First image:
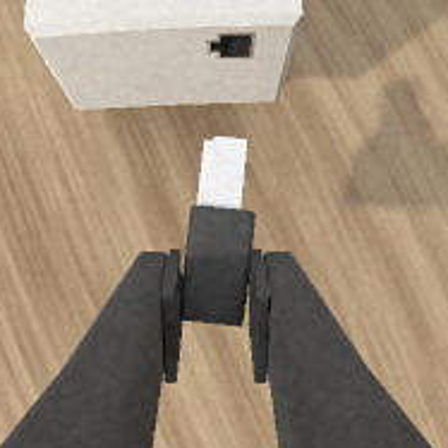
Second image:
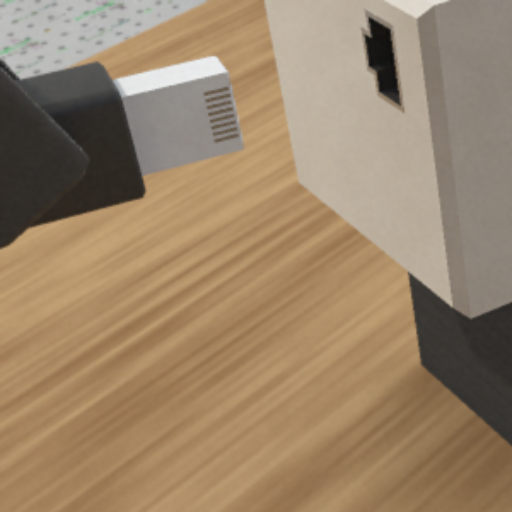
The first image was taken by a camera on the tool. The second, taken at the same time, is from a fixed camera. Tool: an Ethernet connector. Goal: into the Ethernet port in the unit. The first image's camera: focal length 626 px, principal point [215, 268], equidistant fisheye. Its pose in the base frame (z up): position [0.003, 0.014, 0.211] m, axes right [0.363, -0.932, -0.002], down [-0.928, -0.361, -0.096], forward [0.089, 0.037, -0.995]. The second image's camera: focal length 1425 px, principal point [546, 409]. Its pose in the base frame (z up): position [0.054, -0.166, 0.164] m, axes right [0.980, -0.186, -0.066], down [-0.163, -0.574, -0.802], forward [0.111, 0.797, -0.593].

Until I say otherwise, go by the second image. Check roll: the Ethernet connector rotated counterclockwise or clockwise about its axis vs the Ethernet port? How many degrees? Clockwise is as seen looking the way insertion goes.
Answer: 0 degrees
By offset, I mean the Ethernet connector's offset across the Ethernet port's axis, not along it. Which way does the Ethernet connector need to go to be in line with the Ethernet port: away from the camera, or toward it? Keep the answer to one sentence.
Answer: It needs to go toward the camera.
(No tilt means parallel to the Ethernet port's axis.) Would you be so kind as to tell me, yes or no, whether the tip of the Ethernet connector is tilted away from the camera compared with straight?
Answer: No
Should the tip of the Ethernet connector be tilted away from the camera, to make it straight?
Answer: Yes
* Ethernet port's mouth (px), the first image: [235, 46]
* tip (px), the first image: [230, 145]
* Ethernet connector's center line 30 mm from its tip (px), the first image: [215, 286]
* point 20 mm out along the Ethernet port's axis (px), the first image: [239, 129]
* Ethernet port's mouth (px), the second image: [384, 61]
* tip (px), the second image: [230, 102]
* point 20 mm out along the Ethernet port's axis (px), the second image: [259, 100]
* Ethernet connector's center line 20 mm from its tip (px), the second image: [87, 138]
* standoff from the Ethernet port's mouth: 2.35 cm
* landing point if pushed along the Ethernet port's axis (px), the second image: [378, 56]
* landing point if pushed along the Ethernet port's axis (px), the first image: [226, 46]
